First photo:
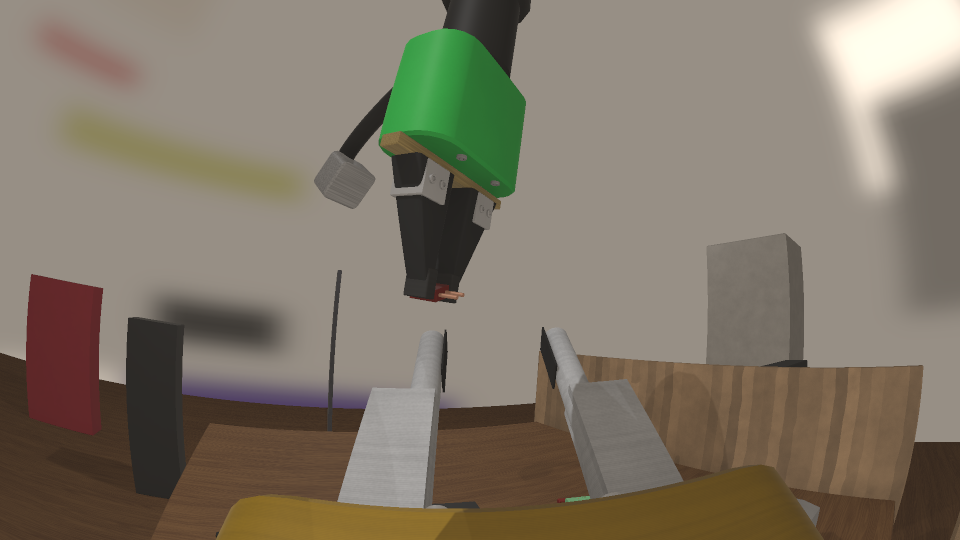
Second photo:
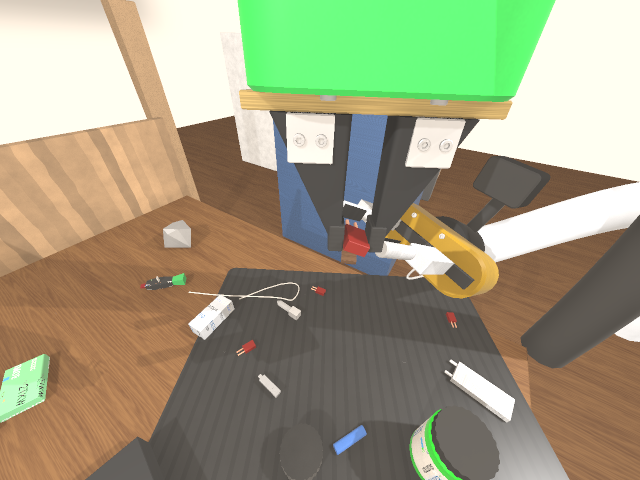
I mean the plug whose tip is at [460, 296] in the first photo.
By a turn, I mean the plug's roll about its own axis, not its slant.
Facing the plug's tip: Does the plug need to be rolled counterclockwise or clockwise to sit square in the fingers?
clockwise

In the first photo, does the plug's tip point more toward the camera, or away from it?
toward
